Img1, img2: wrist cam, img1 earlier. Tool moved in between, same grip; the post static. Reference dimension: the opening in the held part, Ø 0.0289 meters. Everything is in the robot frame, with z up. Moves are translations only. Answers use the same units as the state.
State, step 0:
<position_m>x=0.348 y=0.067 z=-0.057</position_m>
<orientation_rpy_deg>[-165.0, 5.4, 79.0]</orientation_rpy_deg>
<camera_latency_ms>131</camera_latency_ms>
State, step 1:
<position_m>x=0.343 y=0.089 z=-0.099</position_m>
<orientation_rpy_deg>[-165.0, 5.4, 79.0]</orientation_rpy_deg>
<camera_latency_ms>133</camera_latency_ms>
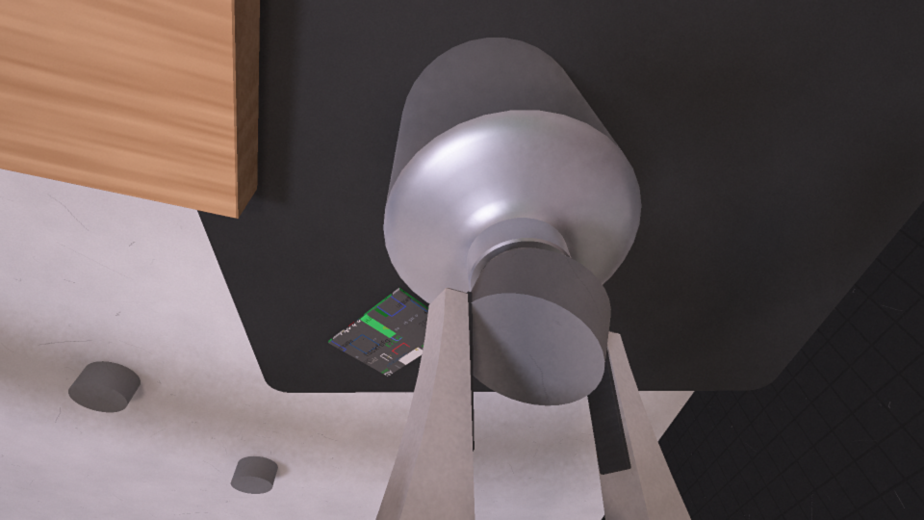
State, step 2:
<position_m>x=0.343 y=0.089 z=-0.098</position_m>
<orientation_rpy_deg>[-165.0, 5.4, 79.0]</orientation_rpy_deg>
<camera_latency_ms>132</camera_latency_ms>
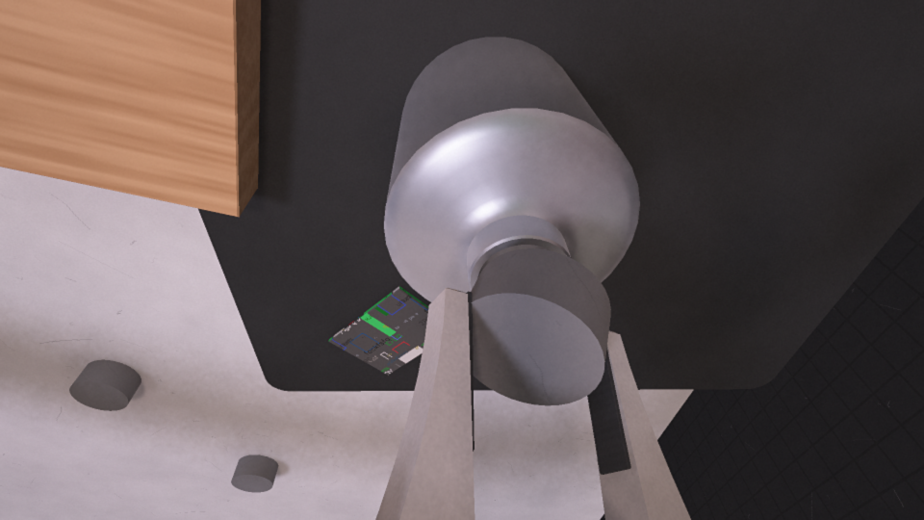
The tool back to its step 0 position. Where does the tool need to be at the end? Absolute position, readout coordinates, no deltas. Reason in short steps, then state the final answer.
Now at x=0.343 y=0.089 z=-0.098
Move by x=0.005 y=-0.022 z=0.041
x: 0.343 + 0.005 = 0.348
y: 0.089 - 0.022 = 0.067
z: -0.098 + 0.041 = -0.057
Final answer: x=0.348 y=0.067 z=-0.057
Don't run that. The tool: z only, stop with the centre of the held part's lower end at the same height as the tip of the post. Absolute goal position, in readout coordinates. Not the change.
x=0.343 y=0.089 z=-0.112
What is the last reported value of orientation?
[-165.0, 5.4, 79.0]
